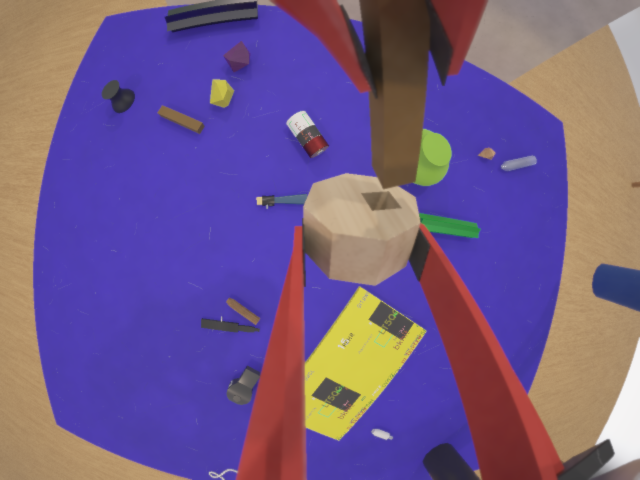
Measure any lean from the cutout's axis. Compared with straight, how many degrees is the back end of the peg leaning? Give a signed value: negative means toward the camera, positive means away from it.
-20.0°

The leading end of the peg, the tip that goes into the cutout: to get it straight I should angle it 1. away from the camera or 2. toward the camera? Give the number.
2

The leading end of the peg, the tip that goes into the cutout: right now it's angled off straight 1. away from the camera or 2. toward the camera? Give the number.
1

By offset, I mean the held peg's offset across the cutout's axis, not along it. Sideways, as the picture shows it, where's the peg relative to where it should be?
Too far right

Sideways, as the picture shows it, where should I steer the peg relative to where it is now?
Further left

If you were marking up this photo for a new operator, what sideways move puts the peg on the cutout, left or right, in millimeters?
Left, 2.6 mm

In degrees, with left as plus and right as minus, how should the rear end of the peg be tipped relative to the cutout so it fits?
-4.8°

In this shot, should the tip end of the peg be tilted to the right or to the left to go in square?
It should be tilted to the left.

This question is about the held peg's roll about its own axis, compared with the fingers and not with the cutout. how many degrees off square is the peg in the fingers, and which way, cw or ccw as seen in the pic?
15.8° ccw

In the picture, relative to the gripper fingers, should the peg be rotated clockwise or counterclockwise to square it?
It should be rotated clockwise.
